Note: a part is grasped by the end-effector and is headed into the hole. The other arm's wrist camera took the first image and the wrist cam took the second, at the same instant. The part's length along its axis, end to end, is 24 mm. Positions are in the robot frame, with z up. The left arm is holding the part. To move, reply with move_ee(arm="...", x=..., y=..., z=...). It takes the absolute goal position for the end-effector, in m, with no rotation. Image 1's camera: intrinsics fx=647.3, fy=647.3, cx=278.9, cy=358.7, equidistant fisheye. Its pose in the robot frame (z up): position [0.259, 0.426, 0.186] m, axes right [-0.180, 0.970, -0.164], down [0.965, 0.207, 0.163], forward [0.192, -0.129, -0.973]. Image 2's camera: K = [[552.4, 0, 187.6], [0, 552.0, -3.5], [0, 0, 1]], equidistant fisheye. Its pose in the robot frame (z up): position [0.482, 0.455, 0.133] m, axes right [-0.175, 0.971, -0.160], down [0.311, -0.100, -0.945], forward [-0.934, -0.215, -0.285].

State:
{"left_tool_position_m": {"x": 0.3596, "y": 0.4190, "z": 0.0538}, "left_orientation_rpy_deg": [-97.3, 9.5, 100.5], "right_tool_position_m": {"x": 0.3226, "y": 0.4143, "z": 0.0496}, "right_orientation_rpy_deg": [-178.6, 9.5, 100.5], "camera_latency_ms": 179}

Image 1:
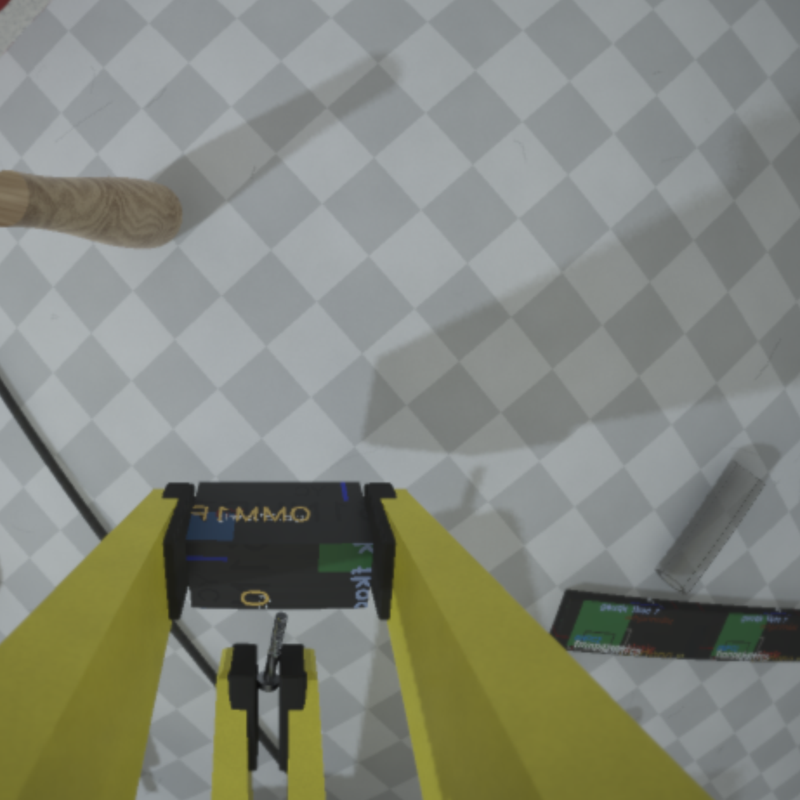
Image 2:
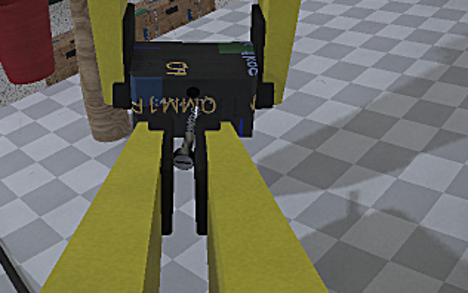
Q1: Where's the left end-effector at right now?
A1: {"x": 0.3596, "y": 0.4190, "z": 0.0538}

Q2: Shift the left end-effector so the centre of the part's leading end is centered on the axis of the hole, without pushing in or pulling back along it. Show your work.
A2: Now at {"x": 0.3596, "y": 0.4190, "z": 0.0538}
Move by {"x": 0.0003, "y": -0.0005, "z": 0.0013}
x: 0.3596 + 0.0003 = 0.3599
y: 0.4190 - 0.0005 = 0.4185
z: 0.0538 + 0.0013 = 0.0551
Answer: move_ee(arm="left", x=0.3599, y=0.4185, z=0.0551)

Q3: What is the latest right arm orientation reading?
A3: [-178.6, 9.5, 100.5]
